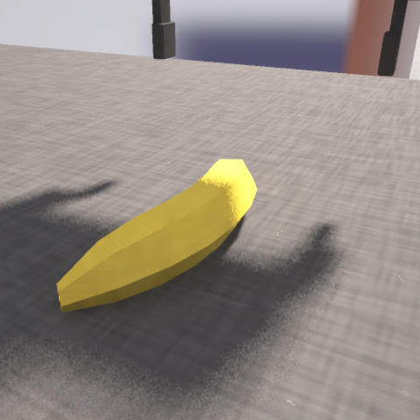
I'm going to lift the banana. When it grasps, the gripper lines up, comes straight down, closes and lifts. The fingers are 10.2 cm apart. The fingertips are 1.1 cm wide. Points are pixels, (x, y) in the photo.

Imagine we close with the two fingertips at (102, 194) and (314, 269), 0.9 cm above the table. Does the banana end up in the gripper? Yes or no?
Yes
